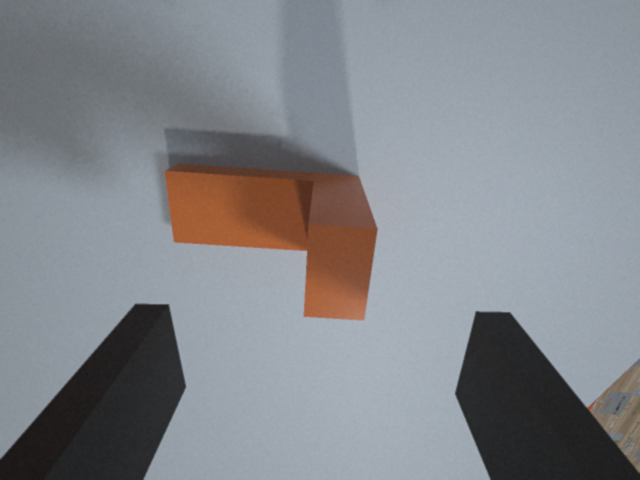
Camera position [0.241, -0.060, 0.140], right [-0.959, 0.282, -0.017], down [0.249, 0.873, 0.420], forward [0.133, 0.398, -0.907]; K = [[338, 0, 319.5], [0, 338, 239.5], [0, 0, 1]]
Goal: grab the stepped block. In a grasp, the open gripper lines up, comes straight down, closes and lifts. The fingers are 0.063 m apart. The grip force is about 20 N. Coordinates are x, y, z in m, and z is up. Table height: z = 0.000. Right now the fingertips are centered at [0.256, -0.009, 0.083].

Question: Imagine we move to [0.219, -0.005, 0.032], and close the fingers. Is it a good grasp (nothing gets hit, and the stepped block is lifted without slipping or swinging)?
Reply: No

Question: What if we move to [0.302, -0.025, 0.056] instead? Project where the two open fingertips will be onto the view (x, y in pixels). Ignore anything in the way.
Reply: [51, 274] and [265, 278]

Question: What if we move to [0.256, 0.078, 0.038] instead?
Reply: [306, 421] and [448, 425]

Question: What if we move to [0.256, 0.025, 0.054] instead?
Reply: [256, 361] and [443, 366]

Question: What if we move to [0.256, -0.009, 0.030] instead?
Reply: [236, 244] and [409, 248]

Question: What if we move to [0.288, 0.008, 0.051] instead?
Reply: [154, 336] and [340, 340]

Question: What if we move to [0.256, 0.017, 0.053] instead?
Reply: [250, 342] and [439, 347]

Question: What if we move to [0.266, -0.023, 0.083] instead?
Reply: [111, 307] and [411, 314]

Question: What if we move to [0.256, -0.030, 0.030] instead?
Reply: [213, 191] and [399, 195]
